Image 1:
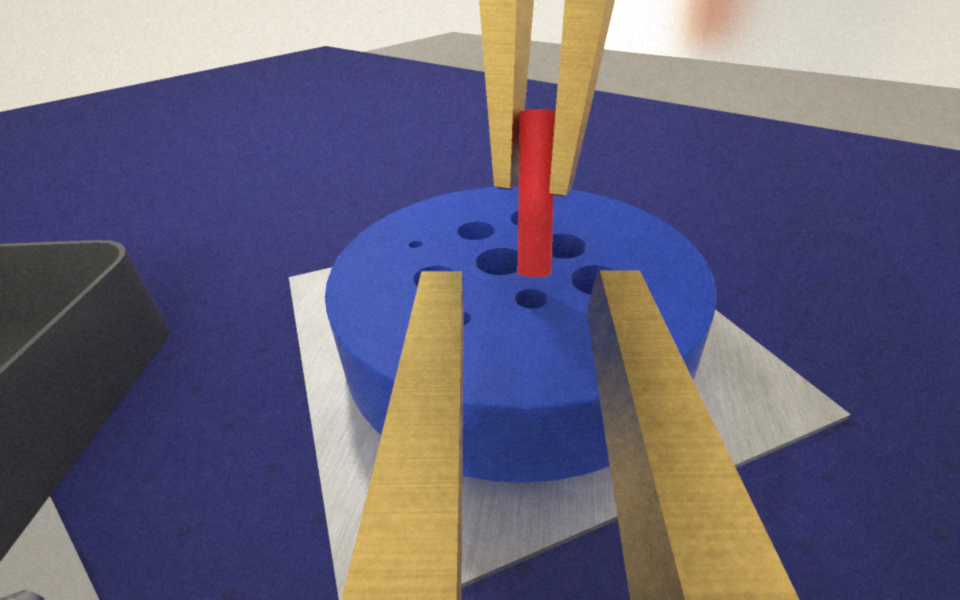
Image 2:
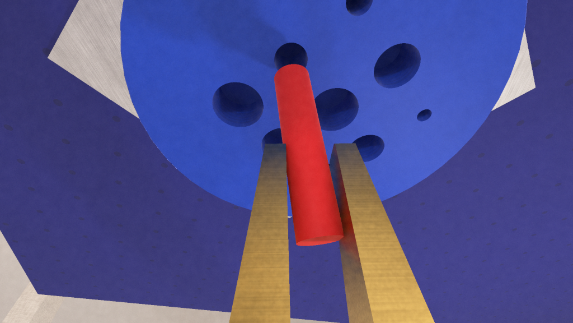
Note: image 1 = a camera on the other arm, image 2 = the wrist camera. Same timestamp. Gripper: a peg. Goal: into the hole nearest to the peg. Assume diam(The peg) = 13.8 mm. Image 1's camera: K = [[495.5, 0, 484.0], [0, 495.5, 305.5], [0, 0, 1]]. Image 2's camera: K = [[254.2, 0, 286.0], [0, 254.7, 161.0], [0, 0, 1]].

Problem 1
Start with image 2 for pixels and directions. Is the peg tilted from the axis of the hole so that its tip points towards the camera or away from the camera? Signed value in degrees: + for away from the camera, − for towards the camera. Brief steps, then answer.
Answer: Tip at (291, 78)
50 mm back along its center line: (313, 199)
If it were straight, that would be at (301, 166)
The difference has a component of 43.1 px away from the camera
At about 2.44 px/mm, that's 43.1 / 2.44 = 17.7 mm
Its back end leans asin(17.7 / 50) = 21° that way, so its tip points towards the camera
Answer: -21
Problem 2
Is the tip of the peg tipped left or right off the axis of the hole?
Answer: Left
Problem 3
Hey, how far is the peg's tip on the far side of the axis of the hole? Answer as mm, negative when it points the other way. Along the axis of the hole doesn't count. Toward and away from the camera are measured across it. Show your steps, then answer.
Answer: Image 2: tip at (291, 78), hole at (290, 60)
Image 1: tip at (534, 273), hole at (531, 298)
Let g be the gap along the axis, d the offset away from image 2's camera, and s the offset to the right in image 2
s ≈ -0.6 mm
In image 2 it looks 6.5 mm out along the axis: 0.36 g + 0.93 d + 0.01 s = 6.5
In image 1 it looks 10.4 mm out along the axis: 0.8 g + 0.59 d + 0.06 s = 10.4
Solving: g = 11.0 mm, d = 2.7 mm
Answer: 2.7
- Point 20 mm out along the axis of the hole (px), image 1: (532, 257)
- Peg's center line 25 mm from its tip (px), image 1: (535, 211)
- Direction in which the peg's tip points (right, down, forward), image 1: [0.01, 0.96, 0.29]
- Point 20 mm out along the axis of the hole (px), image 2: (293, 81)
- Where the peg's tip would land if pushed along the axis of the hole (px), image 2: (290, 66)
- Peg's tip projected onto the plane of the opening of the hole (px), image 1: (533, 294)
